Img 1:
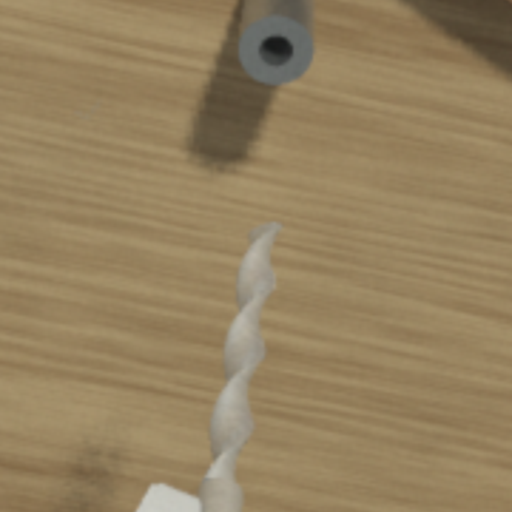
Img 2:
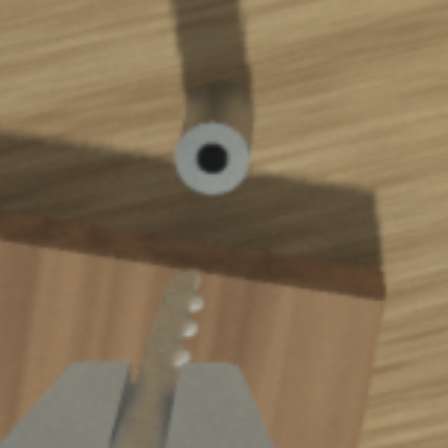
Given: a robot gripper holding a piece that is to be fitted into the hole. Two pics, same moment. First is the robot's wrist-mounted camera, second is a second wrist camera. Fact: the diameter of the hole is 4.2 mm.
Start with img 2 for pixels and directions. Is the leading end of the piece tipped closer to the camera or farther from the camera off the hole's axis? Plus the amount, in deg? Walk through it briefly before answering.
If it were straight, the piece would be seen about 22° from end-on
It's seen about 13° from end-on
Its back end leans 22 - 13 = 9° closer to the camera, so its leading end points farther from the camera
=> 9° farther
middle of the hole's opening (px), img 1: (276, 50)
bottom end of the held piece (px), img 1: (265, 231)
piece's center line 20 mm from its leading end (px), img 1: (242, 364)
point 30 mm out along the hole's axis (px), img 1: (269, 167)
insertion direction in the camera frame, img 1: [0.05, -0.52, 0.85]
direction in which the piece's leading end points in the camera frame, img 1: [0.12, -0.63, 0.77]
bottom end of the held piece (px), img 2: (187, 285)
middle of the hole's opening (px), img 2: (212, 158)
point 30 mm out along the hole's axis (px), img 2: (196, 240)
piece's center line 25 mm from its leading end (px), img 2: (168, 349)
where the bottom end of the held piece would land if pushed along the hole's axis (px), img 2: (212, 158)
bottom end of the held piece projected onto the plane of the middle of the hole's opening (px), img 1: (275, 51)

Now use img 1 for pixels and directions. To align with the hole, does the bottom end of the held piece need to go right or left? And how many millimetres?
0.0 mm
